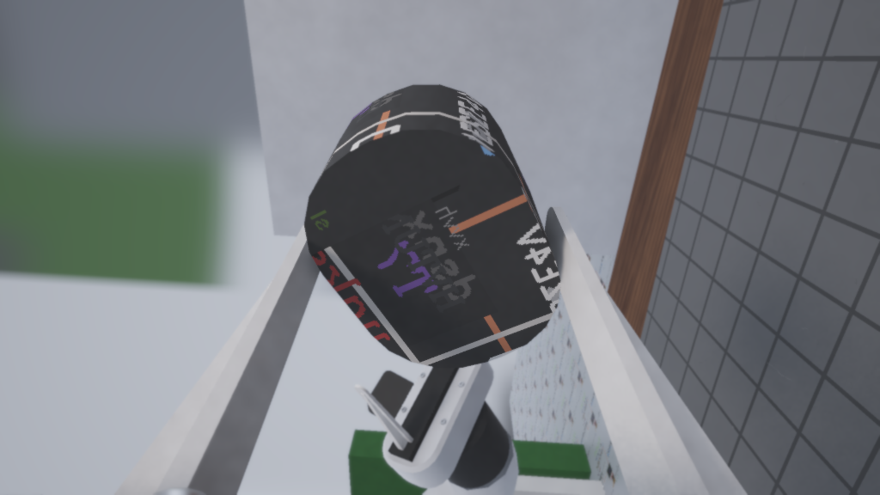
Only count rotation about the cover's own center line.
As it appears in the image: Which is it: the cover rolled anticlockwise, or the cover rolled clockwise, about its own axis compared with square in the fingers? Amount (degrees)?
29° anticlockwise
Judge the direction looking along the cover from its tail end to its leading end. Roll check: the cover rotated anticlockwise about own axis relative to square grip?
Yes
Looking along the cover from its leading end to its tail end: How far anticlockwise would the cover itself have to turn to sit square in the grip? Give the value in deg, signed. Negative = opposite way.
29
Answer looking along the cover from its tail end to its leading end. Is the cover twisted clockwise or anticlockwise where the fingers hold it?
Anticlockwise
